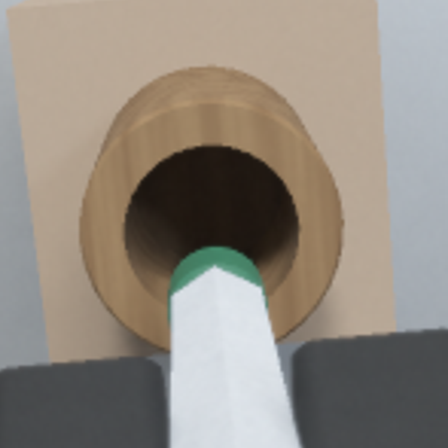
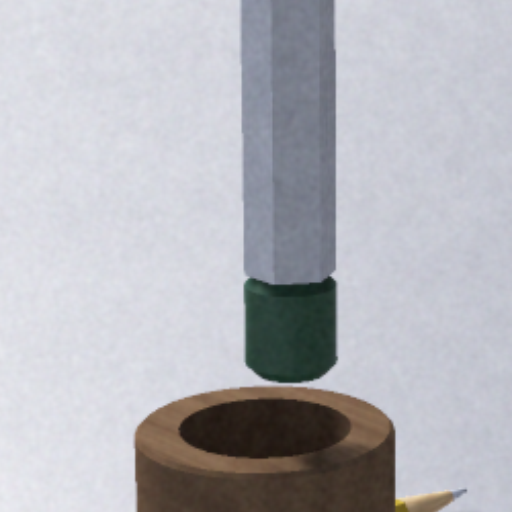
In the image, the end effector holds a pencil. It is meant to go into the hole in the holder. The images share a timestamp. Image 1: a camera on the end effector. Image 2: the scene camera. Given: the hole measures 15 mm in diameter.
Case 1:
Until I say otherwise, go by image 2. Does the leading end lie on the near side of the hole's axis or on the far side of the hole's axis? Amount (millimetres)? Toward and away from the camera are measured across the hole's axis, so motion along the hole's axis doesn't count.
3 mm to the near side
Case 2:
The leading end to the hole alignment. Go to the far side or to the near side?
far side
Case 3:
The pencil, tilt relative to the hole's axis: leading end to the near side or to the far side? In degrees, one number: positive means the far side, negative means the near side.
-1
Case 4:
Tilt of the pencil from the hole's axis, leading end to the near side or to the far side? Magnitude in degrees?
1° to the near side
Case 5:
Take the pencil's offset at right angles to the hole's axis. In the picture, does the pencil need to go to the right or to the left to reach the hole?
It needs to go to the left.
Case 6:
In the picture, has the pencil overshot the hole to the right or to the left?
It has overshot to the right.
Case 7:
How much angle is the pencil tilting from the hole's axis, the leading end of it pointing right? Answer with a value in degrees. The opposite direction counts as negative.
0
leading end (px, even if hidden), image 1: [215, 291]
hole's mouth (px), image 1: [211, 233]
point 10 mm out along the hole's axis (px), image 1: [213, 256]
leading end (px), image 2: [291, 372]
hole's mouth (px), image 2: [265, 427]
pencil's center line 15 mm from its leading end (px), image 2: [289, 202]
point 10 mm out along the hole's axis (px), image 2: [263, 318]
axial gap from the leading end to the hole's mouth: 6 mm
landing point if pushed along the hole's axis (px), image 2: [292, 438]
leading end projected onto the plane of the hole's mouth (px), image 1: [214, 276]
